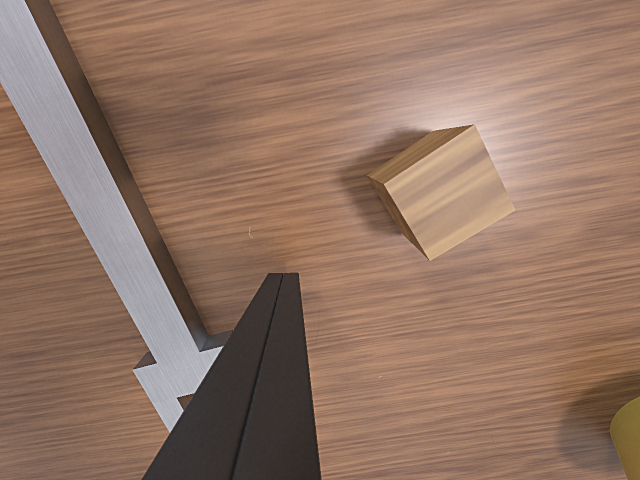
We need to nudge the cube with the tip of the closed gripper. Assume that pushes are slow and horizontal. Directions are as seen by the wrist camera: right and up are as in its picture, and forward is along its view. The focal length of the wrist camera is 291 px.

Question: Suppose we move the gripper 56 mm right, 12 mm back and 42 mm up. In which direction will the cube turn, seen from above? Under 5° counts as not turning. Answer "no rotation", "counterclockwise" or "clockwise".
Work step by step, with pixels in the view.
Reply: The push goes from (284, 280) to (407, 189).
In the view, it goes mostly right.
The center of mass is at (431, 190). Projected to the push's height, it's at (427, 189).
The push's line passes above the center of mass.
Pushing right, above the center of mass, turns it clockwise.
Answer: clockwise
